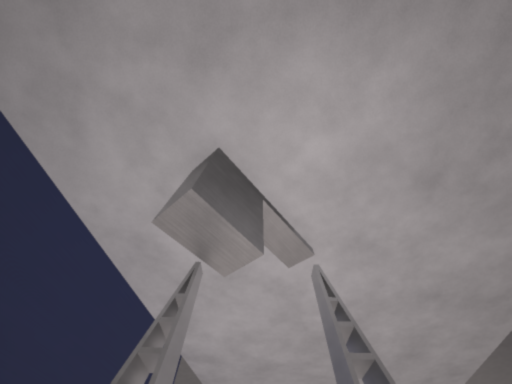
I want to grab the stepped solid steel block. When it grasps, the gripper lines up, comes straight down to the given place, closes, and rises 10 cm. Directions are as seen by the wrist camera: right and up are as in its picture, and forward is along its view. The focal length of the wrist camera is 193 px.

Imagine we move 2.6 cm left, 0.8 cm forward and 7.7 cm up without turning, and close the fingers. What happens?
A finger catches its edge, and pushes it aside.

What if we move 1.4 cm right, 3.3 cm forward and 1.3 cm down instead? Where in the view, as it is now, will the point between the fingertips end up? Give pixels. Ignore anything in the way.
(274, 269)

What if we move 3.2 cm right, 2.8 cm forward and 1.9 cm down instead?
(297, 278)

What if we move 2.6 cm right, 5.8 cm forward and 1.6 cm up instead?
(284, 227)

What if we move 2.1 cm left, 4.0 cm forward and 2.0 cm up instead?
(232, 227)
